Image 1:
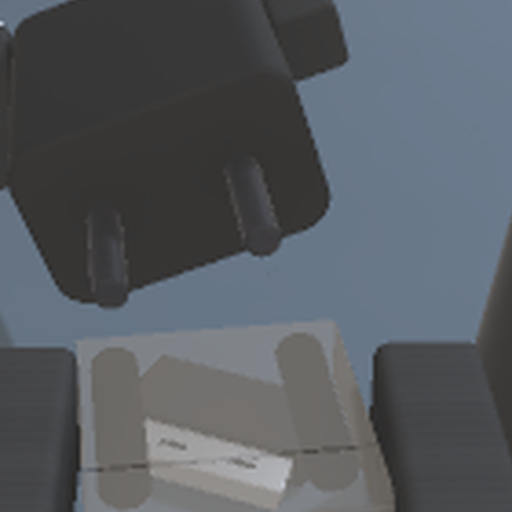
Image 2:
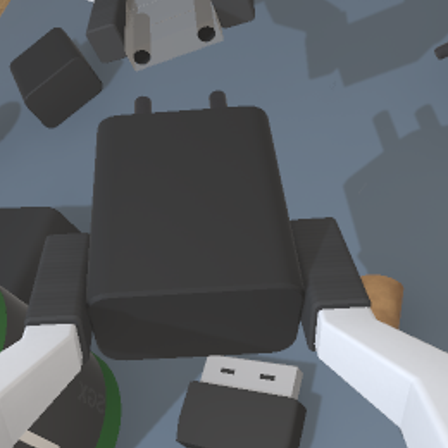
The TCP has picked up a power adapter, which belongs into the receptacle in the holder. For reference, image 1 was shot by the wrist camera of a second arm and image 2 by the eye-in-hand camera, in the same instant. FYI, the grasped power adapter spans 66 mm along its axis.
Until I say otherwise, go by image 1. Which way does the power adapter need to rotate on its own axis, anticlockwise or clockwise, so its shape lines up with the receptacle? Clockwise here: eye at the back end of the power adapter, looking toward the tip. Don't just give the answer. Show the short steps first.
Across its tip, its midline runs from x=94, y=302 to x=280, y=237
Matched to the receptacle, that would run from x=87, y=277 to x=284, y=262
So it's rolled about 18° clockwise
Final answer: Anticlockwise
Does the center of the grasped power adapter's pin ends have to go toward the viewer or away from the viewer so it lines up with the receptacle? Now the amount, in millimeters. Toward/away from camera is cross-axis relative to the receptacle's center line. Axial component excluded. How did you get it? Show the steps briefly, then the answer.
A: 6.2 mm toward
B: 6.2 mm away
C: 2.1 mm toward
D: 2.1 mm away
Image 1: tip at x=186, y=270, receptacle at x=206, y=358
Image 2: tip at x=180, y=98, receptacle at x=173, y=46
Let g be the gap along the axis, d the offset away from image 1's camera, and s the offset to the right in image 1
s ≈ -0.4 mm
In image 1 it looks 10.6 mm out along the axis: 0.6 g - 0.8 d = 10.6
In image 2 it looks 13.1 mm out along the axis: 0.56 g + 0.81 d + 0.15 s = 13.1
Solving: g = 20.5 mm, d = 2.1 mm
Final answer: C
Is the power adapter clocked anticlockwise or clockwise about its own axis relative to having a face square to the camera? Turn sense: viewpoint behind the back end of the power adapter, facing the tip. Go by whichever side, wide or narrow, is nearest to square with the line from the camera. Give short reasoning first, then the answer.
Across its tip, its midline runs from x=94, y=302 to x=280, y=237
Square to the camera, that would run from x=89, y=288 to x=284, y=251
So it's rolled about 10° clockwise
Final answer: Clockwise
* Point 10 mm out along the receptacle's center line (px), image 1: x=196, y=305
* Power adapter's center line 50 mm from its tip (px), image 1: x=153, y=92
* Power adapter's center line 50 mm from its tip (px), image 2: x=190, y=257
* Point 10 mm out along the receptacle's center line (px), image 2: x=175, y=68
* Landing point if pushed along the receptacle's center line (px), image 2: x=176, y=51
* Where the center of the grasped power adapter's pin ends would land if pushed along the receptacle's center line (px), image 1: x=206, y=374
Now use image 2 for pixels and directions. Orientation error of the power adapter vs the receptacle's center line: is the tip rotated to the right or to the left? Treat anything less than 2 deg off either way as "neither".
neither
